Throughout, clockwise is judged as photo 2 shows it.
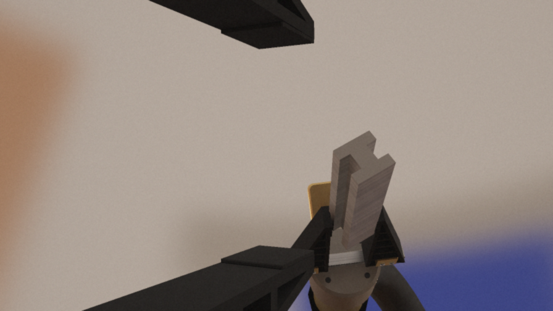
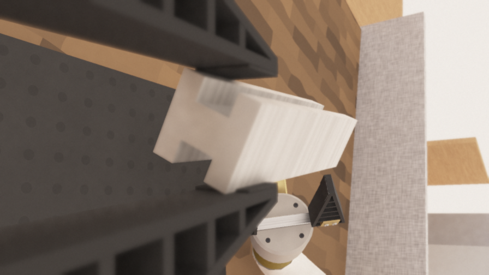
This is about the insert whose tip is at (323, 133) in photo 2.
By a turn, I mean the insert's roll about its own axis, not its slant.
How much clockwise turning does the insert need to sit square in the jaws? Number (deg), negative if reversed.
-24.6
